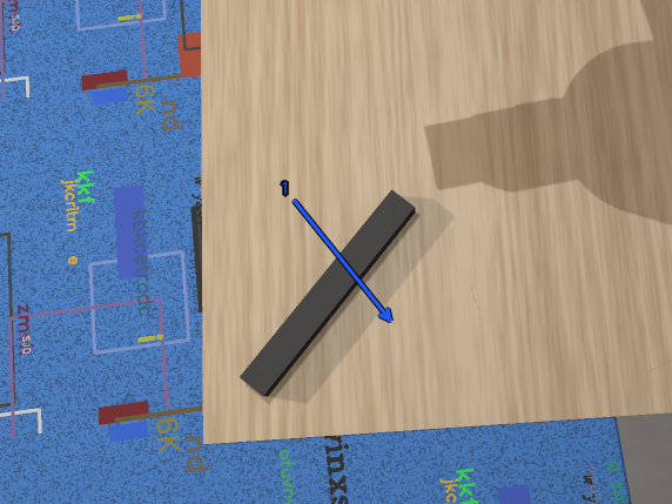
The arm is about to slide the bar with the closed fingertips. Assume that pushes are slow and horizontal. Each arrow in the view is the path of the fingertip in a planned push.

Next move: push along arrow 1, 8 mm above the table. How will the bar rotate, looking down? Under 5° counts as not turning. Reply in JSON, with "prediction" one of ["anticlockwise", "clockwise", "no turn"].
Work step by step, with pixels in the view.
The push goes from (294, 201) to (389, 319).
In the view, it goes mostly down.
The center of mass is at (330, 291).
The push's line passes right of the center of mass.
Pushing down, right of the center of mass, turns it clockwise.
Answer: {"prediction": "clockwise"}
